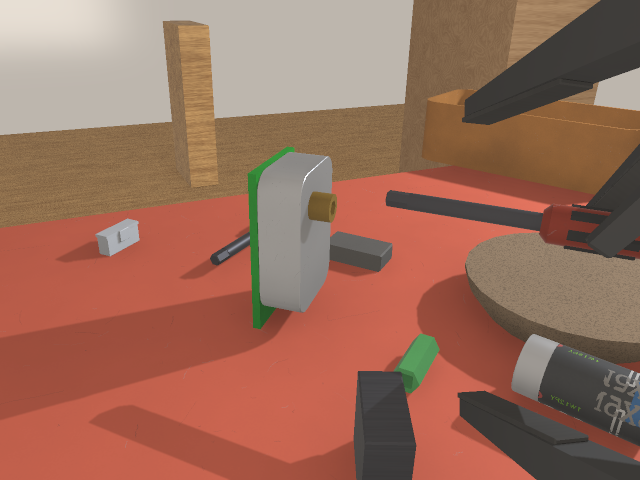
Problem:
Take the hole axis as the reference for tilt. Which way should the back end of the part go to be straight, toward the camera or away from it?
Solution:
Away from the camera, by 5°.
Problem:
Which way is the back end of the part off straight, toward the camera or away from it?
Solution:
Toward the camera, by 5°.
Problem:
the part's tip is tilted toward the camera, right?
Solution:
no
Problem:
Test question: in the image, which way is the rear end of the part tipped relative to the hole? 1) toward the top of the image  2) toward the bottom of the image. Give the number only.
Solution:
2
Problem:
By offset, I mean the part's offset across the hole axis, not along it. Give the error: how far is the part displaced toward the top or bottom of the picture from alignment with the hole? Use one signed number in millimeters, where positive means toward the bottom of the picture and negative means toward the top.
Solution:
-8.1 mm
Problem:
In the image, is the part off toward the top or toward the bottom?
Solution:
Top
